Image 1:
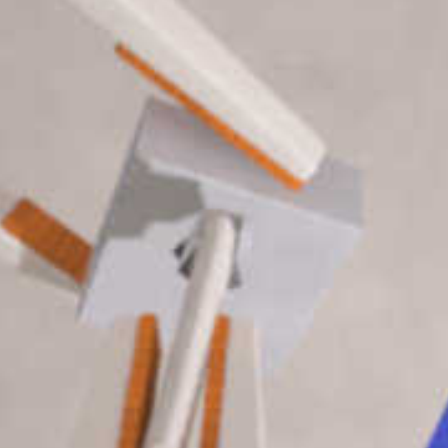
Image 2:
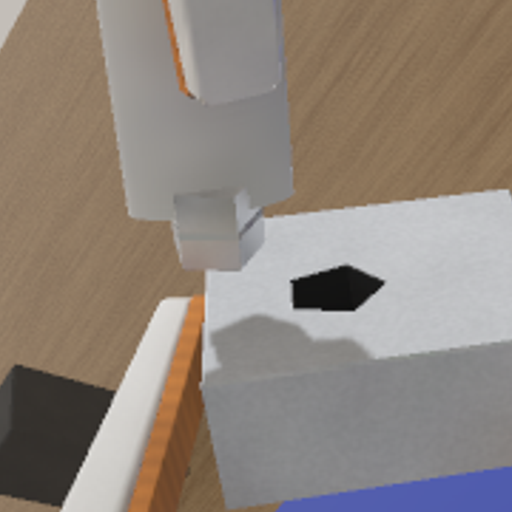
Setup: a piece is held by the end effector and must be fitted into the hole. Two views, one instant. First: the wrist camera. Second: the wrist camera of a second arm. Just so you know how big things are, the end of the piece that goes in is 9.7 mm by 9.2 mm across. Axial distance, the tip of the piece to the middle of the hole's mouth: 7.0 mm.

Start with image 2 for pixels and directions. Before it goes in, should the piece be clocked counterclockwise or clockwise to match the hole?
clockwise

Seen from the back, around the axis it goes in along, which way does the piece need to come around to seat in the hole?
Clockwise

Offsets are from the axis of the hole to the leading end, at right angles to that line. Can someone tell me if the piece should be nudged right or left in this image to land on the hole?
It should be nudged right.

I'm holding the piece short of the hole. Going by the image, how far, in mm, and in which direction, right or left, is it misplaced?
11.7 mm, left

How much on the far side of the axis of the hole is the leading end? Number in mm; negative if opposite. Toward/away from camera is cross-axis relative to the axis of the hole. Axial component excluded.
-0.6

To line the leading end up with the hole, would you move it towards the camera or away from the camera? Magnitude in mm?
0.6 mm away

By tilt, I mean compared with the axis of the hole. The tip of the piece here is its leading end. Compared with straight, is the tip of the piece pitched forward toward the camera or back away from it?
The tip is pitched back away from the camera.

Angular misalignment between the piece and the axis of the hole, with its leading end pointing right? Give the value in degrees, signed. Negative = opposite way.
-4

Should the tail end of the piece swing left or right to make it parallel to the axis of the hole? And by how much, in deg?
4° left
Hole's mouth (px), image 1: (207, 254)
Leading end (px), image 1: (221, 229)
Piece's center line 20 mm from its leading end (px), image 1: (196, 327)
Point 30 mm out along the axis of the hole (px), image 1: (191, 393)
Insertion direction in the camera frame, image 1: [0.04, -0.73, 0.69]
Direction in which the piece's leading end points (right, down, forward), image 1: [0.14, -0.75, 0.65]
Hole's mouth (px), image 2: (334, 288)
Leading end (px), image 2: (218, 251)
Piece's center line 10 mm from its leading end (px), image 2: (209, 168)
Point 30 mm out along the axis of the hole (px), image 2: (298, 29)
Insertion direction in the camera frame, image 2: [0.04, 0.86, 0.51]
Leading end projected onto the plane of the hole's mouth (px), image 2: (228, 307)
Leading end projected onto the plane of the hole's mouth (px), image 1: (225, 200)
